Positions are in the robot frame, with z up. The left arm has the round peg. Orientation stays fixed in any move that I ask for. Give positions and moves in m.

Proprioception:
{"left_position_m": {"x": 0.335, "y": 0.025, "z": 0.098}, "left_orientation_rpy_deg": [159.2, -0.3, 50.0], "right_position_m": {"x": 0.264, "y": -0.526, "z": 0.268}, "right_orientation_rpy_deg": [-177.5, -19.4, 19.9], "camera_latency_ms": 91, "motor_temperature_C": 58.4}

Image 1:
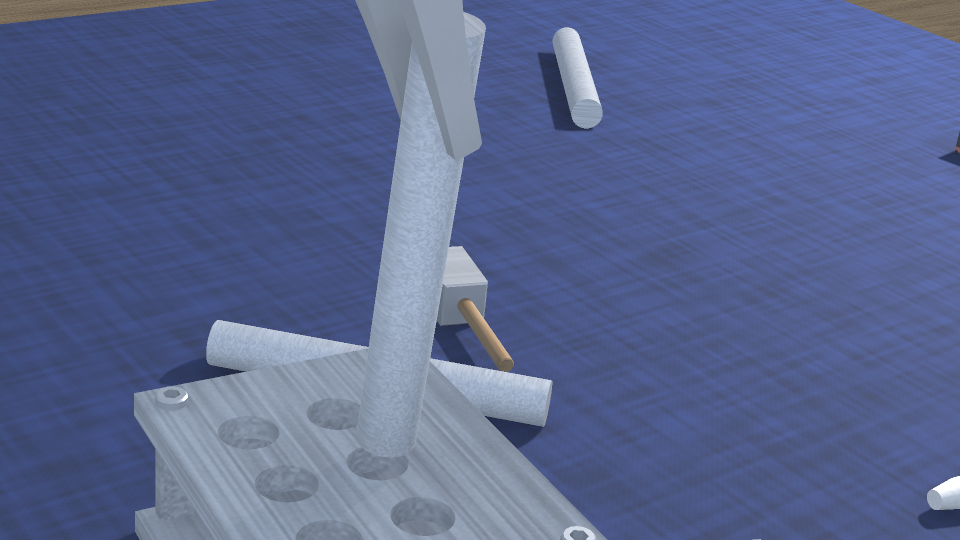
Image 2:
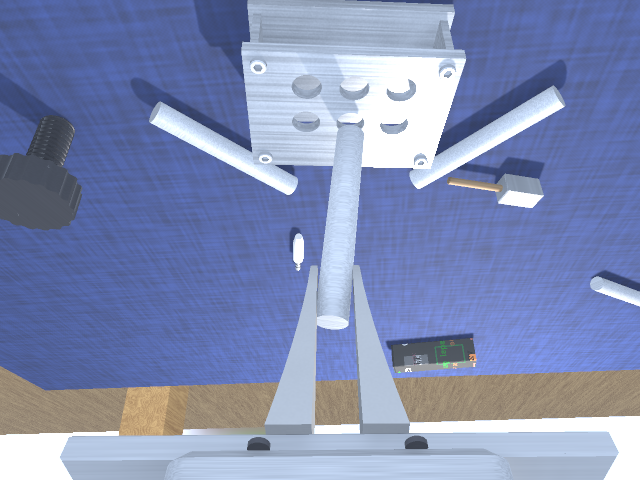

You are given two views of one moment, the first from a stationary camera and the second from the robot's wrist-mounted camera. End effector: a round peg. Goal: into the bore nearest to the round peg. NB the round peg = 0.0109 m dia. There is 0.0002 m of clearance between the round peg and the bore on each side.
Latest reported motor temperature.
58.4 C
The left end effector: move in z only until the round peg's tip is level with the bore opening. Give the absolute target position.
{"x": 0.335, "y": 0.025, "z": 0.093}
